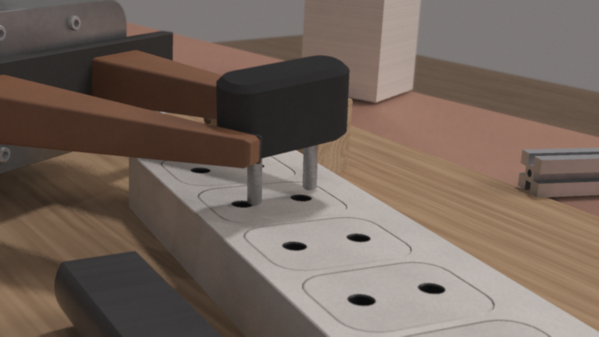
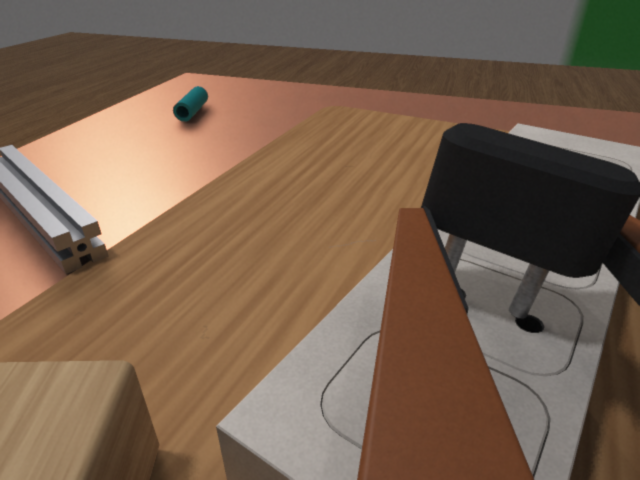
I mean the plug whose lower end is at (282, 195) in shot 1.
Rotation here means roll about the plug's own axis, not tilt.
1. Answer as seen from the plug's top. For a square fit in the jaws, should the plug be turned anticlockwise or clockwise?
Anticlockwise

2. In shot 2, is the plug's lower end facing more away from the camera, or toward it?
Away
